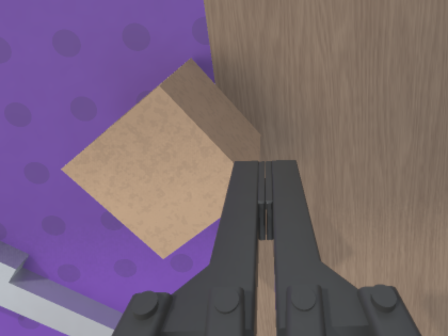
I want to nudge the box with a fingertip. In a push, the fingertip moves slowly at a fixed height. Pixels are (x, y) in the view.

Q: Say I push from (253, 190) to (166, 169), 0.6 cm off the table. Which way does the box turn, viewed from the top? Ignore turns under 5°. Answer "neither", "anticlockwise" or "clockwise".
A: clockwise
